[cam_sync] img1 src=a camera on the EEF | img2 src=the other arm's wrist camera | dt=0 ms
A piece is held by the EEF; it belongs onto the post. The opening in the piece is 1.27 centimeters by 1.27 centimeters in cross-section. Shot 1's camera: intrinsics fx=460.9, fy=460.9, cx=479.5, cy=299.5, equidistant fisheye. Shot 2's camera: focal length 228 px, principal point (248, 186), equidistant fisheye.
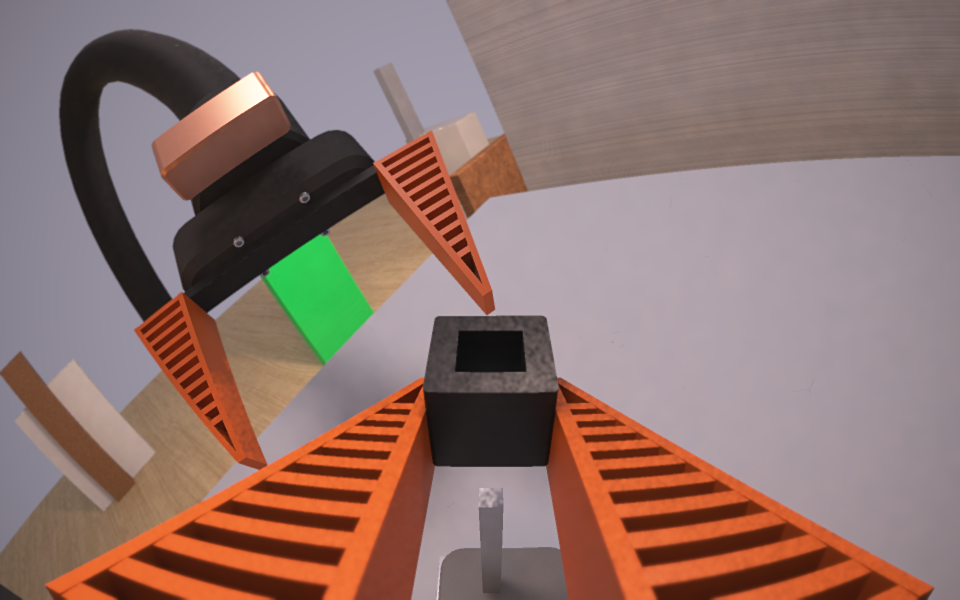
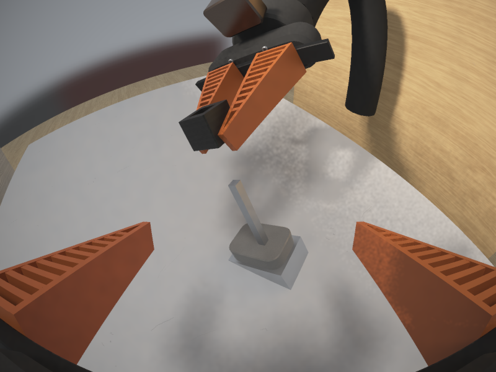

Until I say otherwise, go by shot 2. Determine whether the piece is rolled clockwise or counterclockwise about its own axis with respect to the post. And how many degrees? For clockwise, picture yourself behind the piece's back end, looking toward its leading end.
0 deg

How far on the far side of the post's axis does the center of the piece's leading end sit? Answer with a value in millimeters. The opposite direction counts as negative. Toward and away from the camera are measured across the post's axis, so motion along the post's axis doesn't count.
1.6

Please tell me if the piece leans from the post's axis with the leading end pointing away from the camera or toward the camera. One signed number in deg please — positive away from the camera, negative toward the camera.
0

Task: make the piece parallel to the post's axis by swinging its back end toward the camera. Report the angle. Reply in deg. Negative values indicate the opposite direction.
0
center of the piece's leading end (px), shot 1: (490, 425)
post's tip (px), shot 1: (491, 497)
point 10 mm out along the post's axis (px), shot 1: (490, 476)
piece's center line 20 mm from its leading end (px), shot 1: (490, 353)
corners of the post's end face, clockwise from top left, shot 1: (479, 487), (503, 487), (503, 507), (478, 507)
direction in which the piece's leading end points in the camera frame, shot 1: [0.01, 0.85, 0.53]
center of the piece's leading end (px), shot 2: (216, 140)
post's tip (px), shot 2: (234, 182)
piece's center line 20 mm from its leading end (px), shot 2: (202, 111)
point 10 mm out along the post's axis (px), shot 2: (228, 170)
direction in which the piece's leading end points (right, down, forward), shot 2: [0.36, 0.78, 0.51]
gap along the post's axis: 31.7 mm
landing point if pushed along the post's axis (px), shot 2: (235, 180)
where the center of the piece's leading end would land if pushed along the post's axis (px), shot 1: (491, 504)

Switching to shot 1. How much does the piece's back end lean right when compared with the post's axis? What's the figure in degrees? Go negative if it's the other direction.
0
